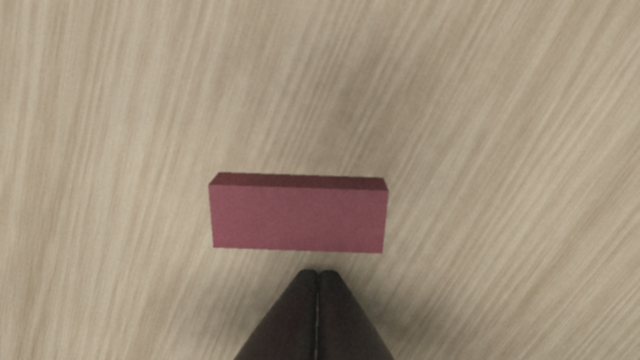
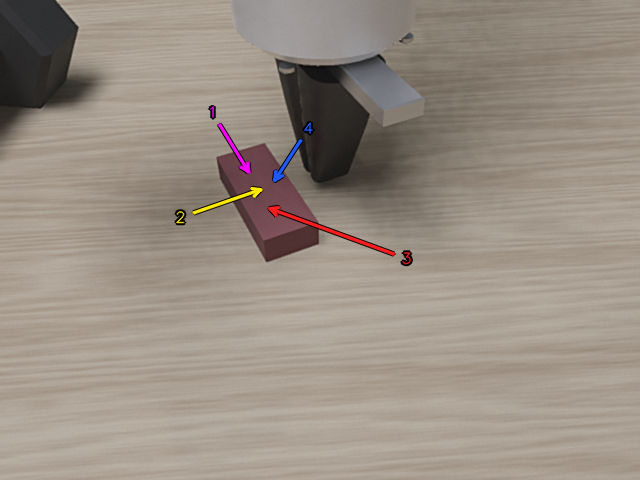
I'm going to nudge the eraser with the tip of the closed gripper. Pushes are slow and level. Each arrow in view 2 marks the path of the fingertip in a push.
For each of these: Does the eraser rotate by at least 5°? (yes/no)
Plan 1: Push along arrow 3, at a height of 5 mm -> yes
